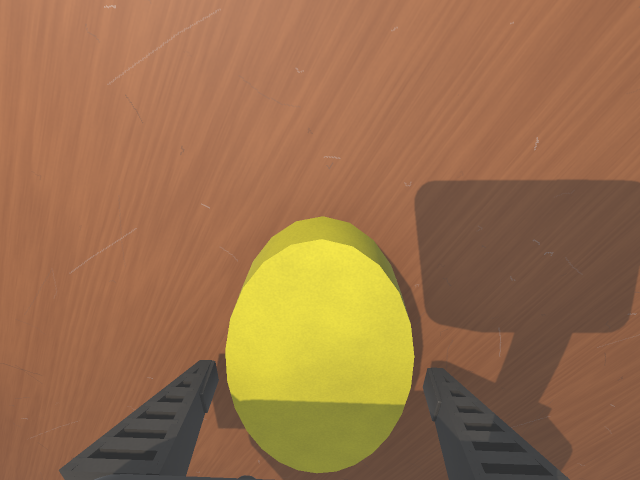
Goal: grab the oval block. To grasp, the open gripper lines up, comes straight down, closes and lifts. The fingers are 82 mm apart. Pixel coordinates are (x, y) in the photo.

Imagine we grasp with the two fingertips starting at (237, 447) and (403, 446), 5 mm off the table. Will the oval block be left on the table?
Yes.
